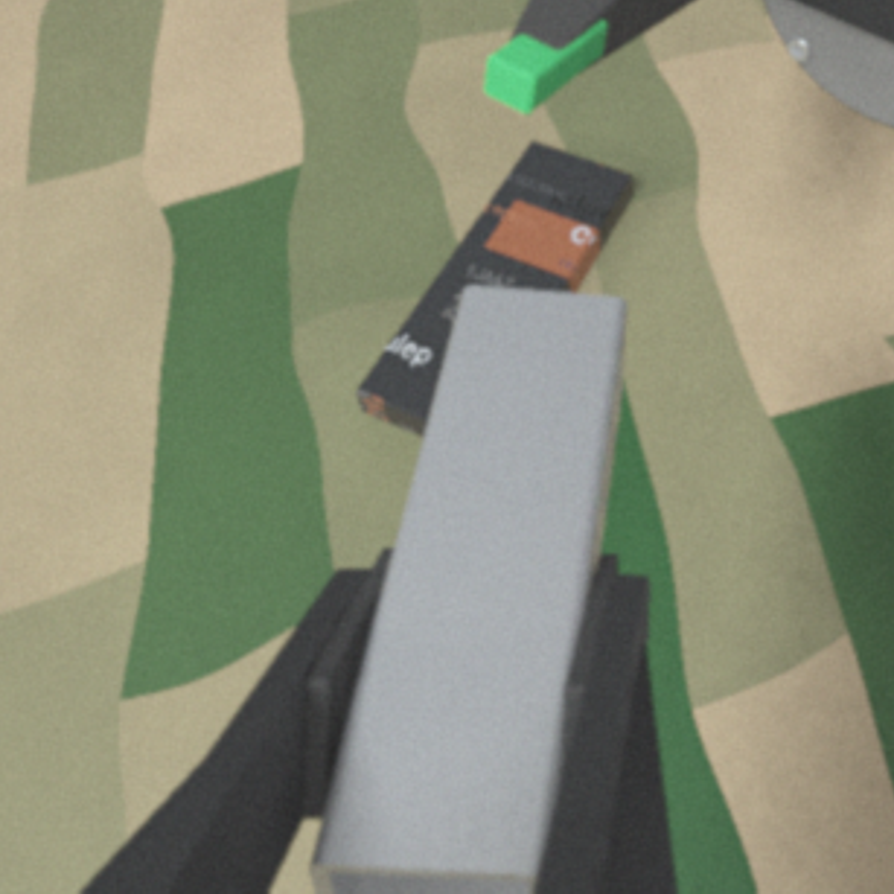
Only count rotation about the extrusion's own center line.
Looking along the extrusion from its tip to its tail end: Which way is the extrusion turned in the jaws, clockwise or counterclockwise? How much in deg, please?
5° counterclockwise

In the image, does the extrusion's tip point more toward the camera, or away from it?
Away

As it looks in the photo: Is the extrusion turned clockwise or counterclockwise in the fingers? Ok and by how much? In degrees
5° clockwise
